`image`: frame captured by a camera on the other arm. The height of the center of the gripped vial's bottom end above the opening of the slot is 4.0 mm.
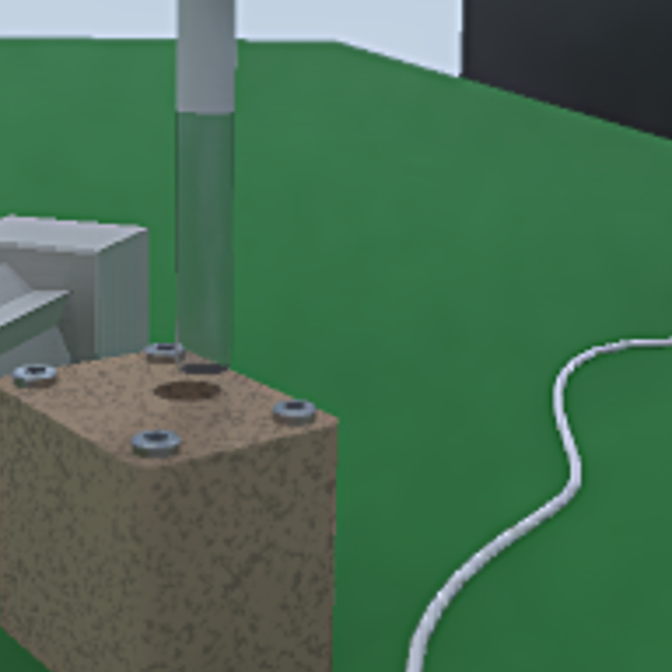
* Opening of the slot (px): (187, 390)
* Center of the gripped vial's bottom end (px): (203, 369)
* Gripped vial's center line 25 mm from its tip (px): (205, 208)
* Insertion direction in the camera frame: [-0.04, 0.98, 0.21]
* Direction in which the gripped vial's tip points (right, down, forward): [-0.03, 0.99, 0.16]
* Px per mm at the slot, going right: 6.5
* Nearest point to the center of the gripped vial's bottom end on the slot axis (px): (187, 366)
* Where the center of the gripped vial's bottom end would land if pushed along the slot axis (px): (203, 393)

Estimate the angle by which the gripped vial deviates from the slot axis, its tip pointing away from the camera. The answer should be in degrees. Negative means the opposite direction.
-3
